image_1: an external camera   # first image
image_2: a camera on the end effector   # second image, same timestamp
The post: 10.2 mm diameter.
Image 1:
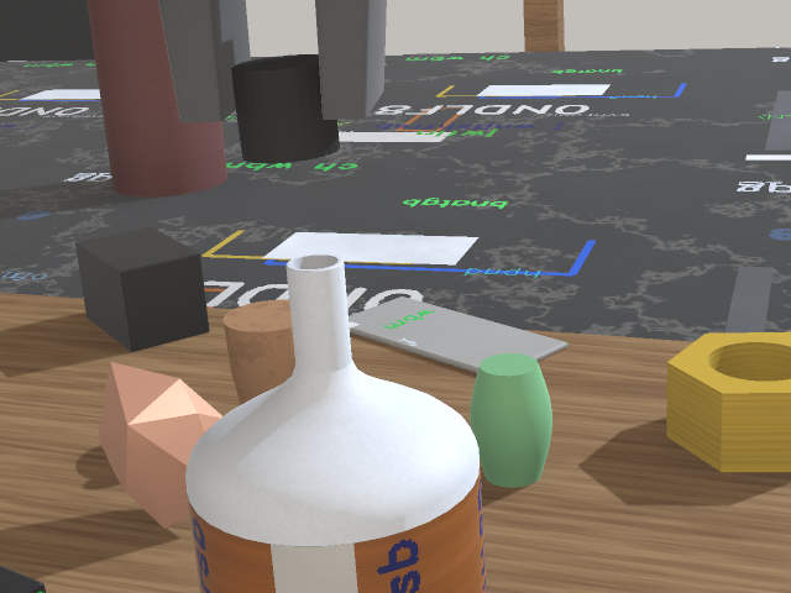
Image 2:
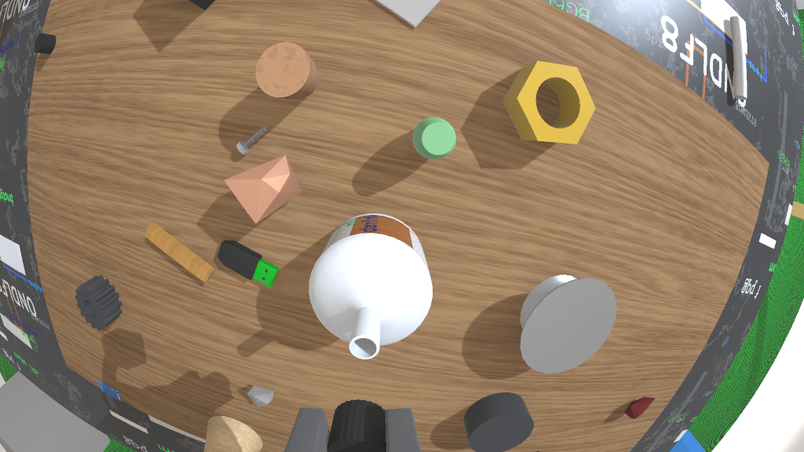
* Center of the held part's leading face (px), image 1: [291, 152]
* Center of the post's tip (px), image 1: [314, 262]
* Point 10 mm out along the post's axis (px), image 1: [309, 207]
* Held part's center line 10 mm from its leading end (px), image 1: [284, 91]
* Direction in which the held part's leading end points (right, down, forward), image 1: [0.09, 0.94, 0.31]
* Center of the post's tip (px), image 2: [364, 348]
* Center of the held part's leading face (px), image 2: [361, 417]
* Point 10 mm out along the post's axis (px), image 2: [361, 367]
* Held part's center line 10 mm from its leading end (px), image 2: [358, 443]
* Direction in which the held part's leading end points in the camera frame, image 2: [0.01, -0.27, 0.96]
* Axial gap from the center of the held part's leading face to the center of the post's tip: 22.1 mm
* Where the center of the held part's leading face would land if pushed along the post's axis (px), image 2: [365, 370]
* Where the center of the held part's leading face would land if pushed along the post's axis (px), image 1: [303, 280]

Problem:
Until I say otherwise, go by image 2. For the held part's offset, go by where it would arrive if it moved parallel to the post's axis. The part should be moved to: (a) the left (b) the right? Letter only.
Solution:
a

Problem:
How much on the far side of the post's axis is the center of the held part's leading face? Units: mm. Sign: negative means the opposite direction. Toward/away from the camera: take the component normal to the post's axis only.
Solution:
9.9

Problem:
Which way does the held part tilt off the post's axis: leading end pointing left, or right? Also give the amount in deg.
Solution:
2 deg right

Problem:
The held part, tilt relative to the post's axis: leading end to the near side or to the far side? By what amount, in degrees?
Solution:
0 deg

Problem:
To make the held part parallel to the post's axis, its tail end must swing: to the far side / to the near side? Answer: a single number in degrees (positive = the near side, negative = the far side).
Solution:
0
